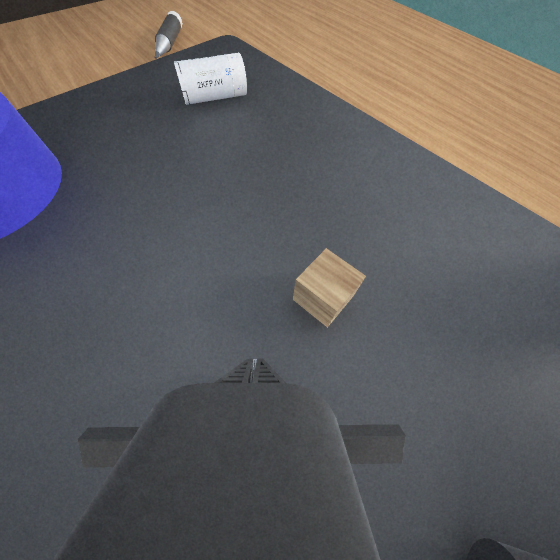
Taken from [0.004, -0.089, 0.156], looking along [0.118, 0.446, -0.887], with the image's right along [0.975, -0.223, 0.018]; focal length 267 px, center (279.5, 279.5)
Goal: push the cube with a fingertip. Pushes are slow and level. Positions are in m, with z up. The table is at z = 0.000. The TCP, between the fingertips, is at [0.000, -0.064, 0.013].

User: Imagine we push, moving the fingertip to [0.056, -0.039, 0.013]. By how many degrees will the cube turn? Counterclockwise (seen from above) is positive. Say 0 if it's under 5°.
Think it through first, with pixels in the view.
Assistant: The push goes from [255, 367] to [343, 303].
In the view, it goes mostly right.
The center of mass is at [326, 288].
The push's line passes below the center of mass.
Pushing right, below the center of mass, turns it counterclockwise.
Answer: 43

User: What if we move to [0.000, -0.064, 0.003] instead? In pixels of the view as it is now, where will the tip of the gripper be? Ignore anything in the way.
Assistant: [256, 370]
